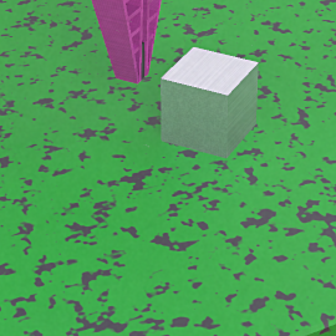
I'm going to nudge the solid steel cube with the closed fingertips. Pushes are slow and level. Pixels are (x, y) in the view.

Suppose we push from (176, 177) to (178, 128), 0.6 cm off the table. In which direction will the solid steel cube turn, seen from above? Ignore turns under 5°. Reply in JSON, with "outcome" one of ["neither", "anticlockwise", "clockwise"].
{"outcome": "clockwise"}

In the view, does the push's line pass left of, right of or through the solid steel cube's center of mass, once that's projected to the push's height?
Left of it
